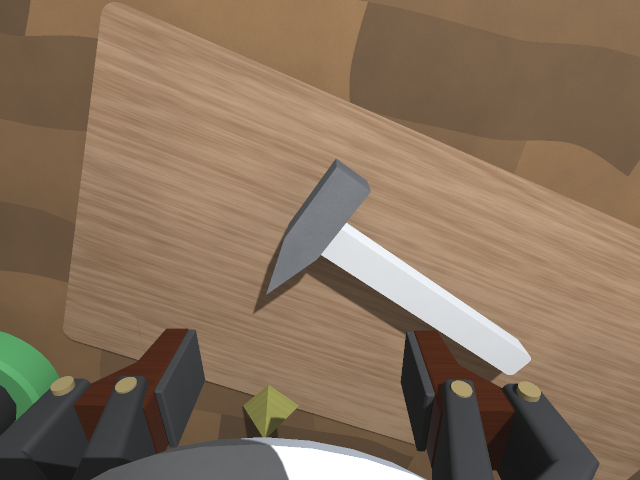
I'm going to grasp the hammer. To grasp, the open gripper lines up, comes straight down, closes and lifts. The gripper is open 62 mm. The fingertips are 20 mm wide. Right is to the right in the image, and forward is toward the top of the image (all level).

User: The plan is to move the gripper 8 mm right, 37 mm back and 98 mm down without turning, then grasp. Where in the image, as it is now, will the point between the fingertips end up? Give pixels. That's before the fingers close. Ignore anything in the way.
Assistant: (326, 289)

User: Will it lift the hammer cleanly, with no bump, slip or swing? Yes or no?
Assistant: No
